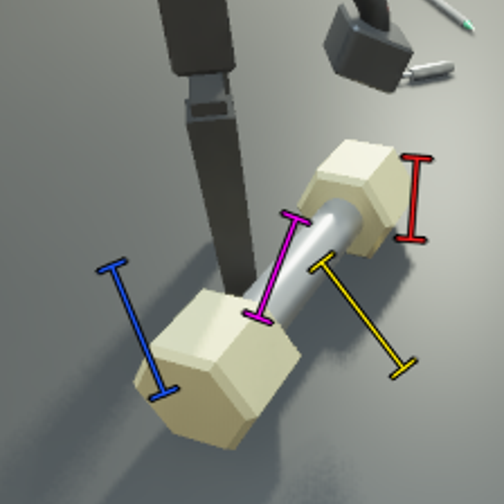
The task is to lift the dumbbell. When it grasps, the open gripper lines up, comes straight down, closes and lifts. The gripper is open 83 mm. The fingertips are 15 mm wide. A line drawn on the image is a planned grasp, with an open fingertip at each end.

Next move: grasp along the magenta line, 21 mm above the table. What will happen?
A finger hits the dumbbell on the way in.
